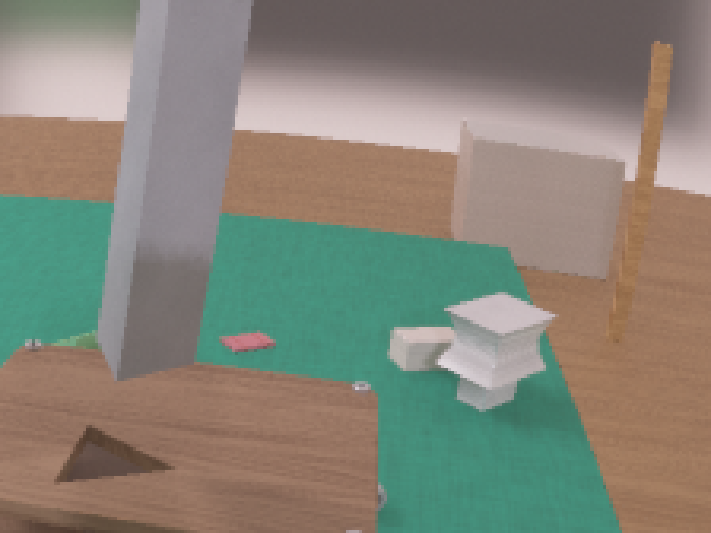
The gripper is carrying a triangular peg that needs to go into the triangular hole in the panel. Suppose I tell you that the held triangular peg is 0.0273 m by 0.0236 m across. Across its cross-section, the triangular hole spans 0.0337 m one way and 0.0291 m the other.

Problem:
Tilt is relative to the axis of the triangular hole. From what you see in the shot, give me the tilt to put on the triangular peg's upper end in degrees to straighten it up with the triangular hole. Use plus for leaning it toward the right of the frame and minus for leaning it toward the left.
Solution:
-6°

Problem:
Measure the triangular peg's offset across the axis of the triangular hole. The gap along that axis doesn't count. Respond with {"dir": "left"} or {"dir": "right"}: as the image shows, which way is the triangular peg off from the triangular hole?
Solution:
{"dir": "right"}

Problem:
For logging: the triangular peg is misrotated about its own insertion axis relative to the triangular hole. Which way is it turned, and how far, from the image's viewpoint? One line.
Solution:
counterclockwise 25 degrees

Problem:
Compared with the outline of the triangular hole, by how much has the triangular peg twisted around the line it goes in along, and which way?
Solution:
Anticlockwise, 25°.

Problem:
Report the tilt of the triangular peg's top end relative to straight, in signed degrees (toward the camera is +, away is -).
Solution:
-2°

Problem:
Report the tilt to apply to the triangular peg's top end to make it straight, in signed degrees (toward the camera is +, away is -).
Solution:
+2°

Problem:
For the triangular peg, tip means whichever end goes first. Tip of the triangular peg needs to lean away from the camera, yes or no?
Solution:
Yes
